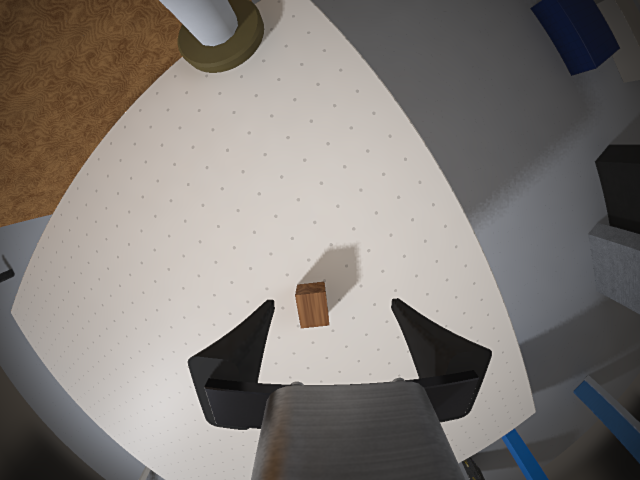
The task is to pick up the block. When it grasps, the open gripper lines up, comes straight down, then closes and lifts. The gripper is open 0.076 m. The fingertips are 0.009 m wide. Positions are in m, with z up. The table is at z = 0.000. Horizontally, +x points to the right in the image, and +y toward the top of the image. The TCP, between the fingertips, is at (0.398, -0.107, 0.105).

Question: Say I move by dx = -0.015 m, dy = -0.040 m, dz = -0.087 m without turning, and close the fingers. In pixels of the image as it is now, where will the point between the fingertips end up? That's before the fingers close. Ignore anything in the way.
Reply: (312, 302)

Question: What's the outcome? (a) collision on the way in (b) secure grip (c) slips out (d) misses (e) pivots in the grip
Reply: b

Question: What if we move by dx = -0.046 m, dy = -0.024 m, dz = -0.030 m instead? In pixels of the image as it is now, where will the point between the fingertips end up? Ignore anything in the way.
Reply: (271, 315)

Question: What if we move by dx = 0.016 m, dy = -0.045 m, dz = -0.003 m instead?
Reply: (353, 358)
